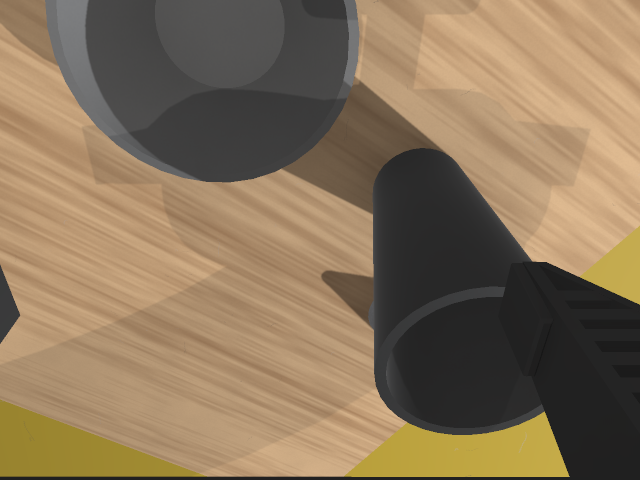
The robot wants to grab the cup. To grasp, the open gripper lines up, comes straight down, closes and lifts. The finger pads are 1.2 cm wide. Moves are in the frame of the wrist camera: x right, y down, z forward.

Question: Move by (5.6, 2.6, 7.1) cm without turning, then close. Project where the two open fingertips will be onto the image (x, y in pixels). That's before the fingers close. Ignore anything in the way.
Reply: (329, 353) and (607, 353)

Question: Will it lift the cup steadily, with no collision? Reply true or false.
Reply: true

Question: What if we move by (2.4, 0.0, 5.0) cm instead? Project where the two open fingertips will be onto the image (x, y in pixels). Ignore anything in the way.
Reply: (209, 271) and (527, 272)

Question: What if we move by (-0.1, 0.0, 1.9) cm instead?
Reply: (57, 279) and (465, 281)

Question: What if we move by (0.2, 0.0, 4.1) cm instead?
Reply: (115, 273) and (455, 274)
